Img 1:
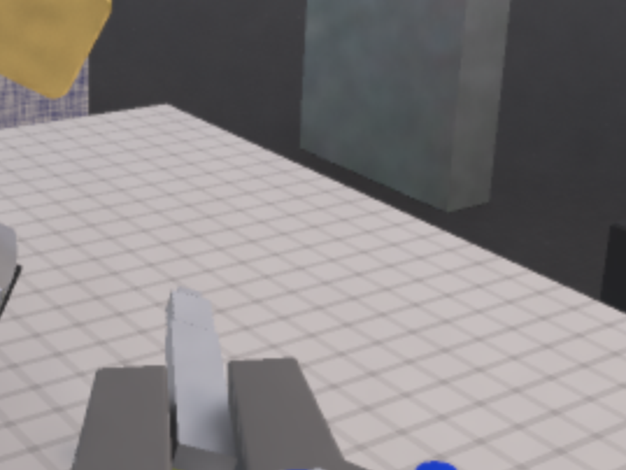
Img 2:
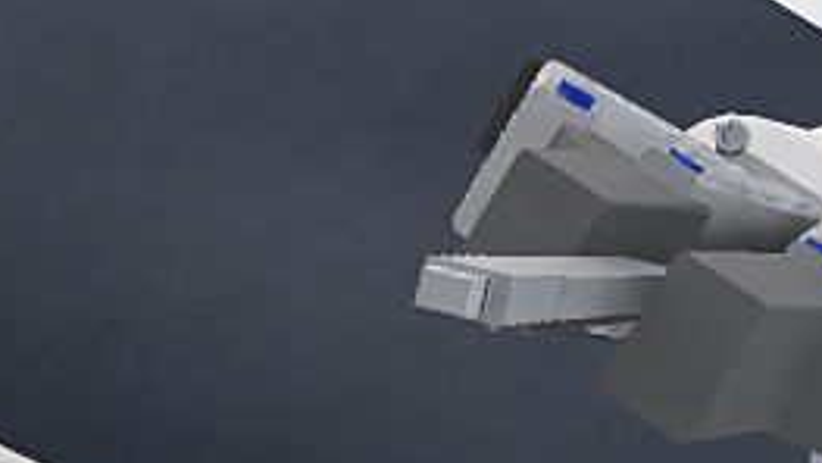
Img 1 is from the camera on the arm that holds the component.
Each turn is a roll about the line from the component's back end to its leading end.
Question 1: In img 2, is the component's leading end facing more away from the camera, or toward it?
toward
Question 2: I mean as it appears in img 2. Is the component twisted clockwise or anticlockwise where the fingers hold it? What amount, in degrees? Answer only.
19° anticlockwise
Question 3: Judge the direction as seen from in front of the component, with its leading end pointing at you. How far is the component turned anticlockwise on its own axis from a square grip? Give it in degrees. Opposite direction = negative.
19
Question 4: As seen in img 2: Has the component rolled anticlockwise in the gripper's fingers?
yes
